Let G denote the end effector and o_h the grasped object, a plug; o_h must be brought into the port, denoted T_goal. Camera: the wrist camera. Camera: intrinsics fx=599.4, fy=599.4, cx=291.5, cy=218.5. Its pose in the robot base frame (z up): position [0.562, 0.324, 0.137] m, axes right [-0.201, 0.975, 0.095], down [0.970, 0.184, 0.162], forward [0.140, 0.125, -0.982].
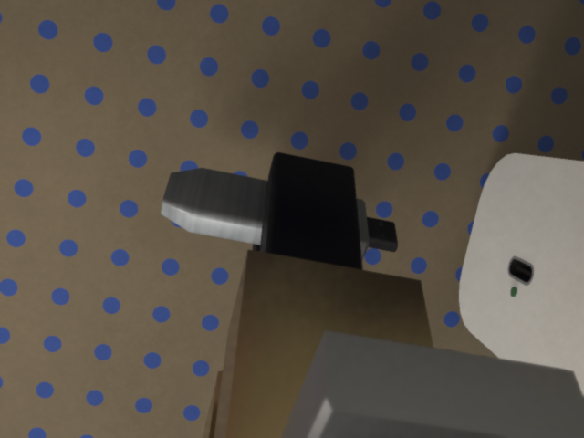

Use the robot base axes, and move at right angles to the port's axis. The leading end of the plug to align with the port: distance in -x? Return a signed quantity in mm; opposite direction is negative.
-0.2
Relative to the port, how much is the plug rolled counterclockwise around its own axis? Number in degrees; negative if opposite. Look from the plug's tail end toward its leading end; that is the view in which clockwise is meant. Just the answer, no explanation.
-32
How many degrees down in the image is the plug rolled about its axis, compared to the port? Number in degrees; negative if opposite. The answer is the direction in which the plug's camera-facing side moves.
32
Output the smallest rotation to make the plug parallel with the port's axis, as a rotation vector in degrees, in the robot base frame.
[0, 0, 0]
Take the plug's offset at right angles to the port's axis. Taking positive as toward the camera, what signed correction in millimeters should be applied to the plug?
+11.7 mm
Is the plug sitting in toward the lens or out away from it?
out
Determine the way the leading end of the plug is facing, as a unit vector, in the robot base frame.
[0.00, 1.00, 0.00]
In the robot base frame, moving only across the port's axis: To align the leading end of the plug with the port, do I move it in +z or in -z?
+z
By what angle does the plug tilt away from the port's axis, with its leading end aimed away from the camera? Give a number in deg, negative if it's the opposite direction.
0
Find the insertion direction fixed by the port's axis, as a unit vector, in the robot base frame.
[0.00, 1.00, 0.00]
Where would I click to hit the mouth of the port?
(520, 270)
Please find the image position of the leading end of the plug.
(394, 237)
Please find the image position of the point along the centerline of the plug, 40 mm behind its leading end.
(206, 200)
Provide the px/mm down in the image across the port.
5.1
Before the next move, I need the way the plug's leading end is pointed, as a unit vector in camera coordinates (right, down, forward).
[0.97, 0.19, 0.13]
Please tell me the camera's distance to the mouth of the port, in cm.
12.6 cm
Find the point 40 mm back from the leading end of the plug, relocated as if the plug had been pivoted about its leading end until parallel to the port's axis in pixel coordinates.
(206, 201)
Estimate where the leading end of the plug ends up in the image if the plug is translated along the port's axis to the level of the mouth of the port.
(494, 255)
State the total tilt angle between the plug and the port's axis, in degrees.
0°
